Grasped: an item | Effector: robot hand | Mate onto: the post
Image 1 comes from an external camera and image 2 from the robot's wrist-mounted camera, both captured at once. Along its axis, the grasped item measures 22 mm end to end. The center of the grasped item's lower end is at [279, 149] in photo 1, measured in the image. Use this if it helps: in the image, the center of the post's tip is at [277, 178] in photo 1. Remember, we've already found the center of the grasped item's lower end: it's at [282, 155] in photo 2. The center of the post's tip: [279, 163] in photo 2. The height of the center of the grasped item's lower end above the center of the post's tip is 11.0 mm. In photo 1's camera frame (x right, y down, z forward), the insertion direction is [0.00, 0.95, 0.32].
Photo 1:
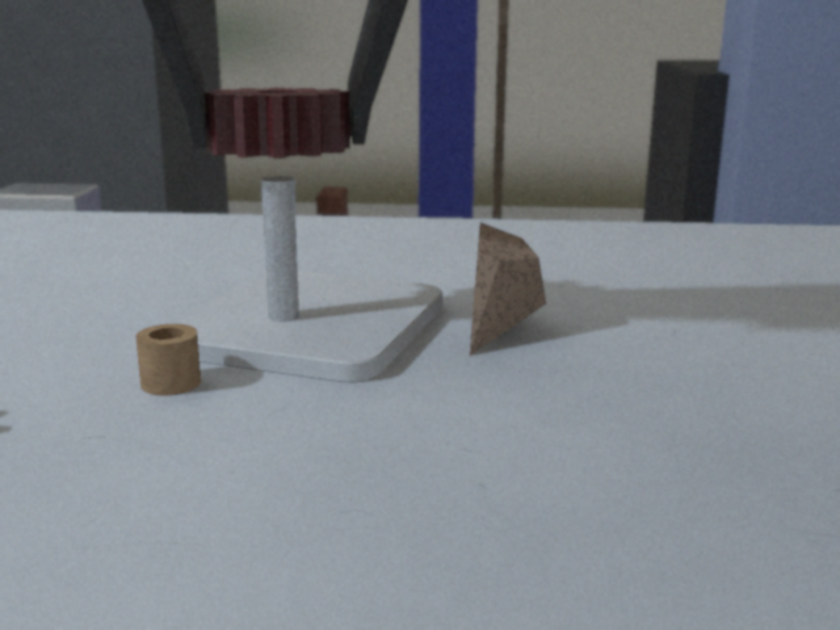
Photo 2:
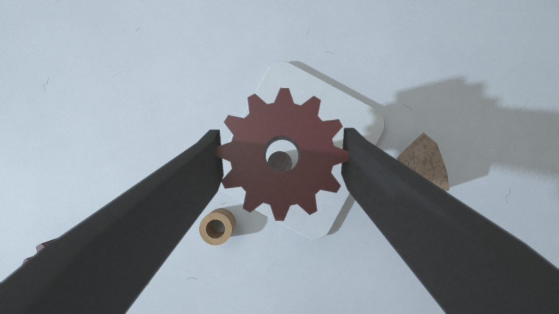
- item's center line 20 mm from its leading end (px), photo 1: [277, 97]
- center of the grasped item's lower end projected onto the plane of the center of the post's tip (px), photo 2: [282, 156]
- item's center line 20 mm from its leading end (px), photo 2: [282, 154]
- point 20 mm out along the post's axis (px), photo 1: [275, 127]
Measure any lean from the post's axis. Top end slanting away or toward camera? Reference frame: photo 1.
away
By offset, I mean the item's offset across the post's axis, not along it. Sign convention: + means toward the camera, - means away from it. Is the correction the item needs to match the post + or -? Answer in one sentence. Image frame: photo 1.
The correction is +.
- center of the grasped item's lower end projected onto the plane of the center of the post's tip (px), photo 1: [280, 177]
